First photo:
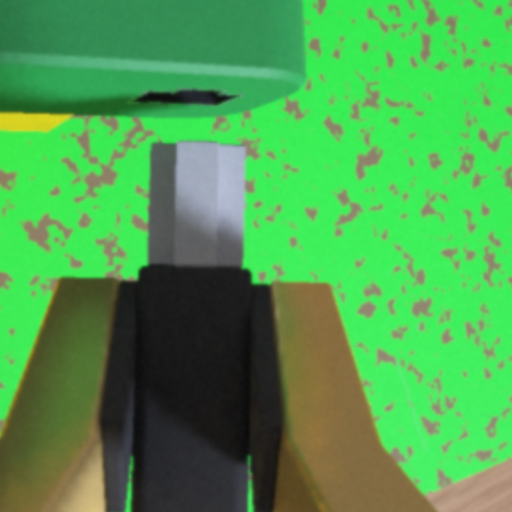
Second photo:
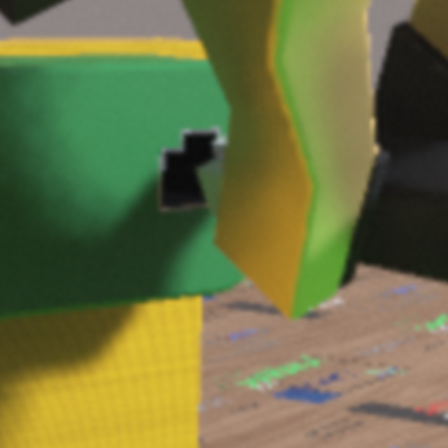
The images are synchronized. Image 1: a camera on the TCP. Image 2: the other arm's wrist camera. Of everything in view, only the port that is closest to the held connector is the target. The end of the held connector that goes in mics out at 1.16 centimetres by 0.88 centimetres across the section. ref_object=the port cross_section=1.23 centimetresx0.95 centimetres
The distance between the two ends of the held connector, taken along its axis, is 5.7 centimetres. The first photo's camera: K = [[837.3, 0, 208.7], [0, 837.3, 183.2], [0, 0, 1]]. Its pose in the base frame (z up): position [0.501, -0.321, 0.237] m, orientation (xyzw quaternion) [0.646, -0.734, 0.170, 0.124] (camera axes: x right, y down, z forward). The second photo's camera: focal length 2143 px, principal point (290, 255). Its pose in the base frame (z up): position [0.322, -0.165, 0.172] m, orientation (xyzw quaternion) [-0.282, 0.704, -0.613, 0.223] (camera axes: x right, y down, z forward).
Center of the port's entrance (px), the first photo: (184, 98)
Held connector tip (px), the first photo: (197, 147)
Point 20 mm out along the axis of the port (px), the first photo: (190, 256)
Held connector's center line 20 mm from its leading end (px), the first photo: (194, 307)
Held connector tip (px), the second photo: (237, 173)
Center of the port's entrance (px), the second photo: (199, 177)
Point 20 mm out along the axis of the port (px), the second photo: (301, 194)
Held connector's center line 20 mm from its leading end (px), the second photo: (335, 191)
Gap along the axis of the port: 6.3 mm
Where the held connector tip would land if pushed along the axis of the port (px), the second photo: (205, 168)
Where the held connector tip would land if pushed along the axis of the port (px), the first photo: (196, 97)
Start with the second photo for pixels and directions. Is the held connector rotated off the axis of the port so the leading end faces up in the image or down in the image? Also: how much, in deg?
1 deg up
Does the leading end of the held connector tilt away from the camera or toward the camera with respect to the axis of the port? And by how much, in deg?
4 deg away
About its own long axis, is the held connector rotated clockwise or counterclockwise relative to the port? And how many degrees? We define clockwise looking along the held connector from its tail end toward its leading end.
23 deg counterclockwise
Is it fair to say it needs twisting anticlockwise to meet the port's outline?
No
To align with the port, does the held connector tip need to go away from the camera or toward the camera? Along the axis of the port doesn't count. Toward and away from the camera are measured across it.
Toward
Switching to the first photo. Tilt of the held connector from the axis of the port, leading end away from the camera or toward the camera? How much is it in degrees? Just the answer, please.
1 deg away
